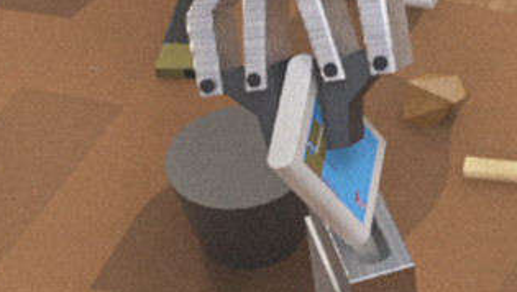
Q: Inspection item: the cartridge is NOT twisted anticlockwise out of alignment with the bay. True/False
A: True
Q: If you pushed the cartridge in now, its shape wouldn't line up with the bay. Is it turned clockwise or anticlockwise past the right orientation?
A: It's turned clockwise past it.
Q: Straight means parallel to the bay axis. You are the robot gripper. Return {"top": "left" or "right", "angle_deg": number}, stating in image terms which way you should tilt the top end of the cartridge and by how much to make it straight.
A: {"top": "right", "angle_deg": 22}
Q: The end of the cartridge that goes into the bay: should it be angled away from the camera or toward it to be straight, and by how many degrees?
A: Toward the camera, 12°
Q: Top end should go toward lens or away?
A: away
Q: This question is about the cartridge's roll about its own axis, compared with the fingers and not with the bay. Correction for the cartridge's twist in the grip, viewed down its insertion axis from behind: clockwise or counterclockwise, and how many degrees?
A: Counterclockwise 6°
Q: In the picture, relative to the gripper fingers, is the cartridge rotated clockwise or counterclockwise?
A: It's rotated clockwise.
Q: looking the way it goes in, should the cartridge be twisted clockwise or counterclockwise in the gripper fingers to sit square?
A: counterclockwise
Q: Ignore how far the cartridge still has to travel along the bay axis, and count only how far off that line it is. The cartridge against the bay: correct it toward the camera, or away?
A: toward the camera
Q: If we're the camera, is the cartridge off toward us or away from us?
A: away from us
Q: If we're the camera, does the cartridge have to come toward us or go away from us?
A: toward us
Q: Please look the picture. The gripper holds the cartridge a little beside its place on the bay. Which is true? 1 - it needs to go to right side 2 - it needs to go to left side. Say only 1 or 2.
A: 2
